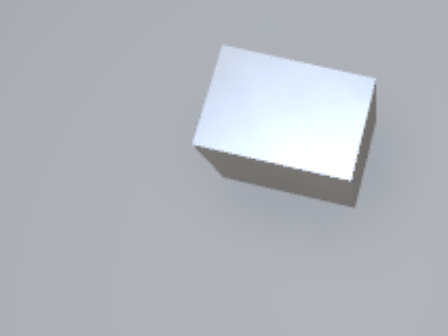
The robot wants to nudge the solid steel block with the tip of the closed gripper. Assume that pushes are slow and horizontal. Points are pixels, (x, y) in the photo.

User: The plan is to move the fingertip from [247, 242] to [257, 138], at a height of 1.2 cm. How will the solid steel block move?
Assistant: It slides, and turns clockwise by about 50° (seen from above).
